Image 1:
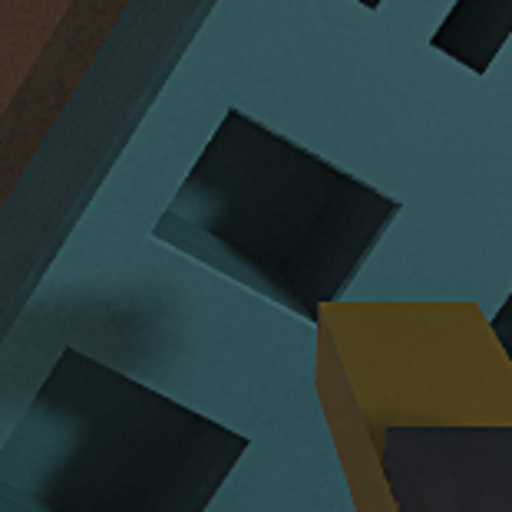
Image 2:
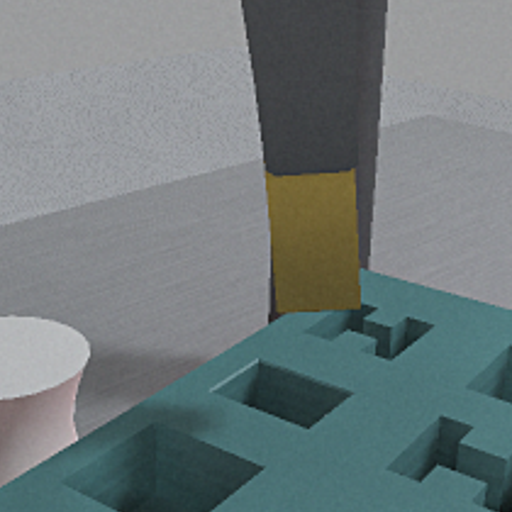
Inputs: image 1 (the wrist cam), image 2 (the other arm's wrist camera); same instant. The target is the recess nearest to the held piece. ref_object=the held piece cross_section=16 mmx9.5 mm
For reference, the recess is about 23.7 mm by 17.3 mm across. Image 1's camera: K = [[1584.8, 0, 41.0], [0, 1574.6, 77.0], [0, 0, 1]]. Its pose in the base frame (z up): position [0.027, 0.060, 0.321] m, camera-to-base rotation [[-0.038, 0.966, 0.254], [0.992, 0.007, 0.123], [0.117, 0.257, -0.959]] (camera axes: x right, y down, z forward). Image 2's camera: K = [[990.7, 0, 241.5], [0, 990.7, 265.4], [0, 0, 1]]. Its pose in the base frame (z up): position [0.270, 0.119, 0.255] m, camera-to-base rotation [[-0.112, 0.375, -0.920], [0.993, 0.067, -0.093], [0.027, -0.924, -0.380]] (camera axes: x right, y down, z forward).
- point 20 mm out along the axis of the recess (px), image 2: (285, 304)
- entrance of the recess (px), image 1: (274, 220)
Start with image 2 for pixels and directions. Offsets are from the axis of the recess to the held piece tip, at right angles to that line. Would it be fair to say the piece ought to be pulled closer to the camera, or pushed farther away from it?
pushed
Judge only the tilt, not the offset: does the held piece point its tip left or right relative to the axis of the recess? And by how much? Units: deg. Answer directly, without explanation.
right, 7°
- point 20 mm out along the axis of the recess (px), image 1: (324, 285)
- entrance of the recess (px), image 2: (281, 391)
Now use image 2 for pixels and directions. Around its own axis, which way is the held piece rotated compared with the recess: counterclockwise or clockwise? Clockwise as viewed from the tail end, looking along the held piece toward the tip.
counterclockwise
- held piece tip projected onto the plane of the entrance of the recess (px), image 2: (312, 405)
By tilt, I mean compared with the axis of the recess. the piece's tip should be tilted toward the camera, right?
yes
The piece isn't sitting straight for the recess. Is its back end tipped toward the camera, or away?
Toward
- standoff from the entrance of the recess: 23 mm
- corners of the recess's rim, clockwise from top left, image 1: (230, 110), (397, 205), (316, 325), (150, 235)
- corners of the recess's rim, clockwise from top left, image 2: (211, 390), (258, 359), (351, 392), (307, 427)
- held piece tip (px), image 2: (319, 301)
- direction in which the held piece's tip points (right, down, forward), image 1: [0.00, -0.31, 0.95]
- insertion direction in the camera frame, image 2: [-0.03, 0.92, 0.38]
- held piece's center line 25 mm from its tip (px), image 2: (310, 180)
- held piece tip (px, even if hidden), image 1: (393, 340)
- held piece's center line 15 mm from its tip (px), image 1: (427, 415)
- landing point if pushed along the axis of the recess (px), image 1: (327, 258)
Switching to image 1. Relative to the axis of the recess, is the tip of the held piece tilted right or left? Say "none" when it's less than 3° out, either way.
right
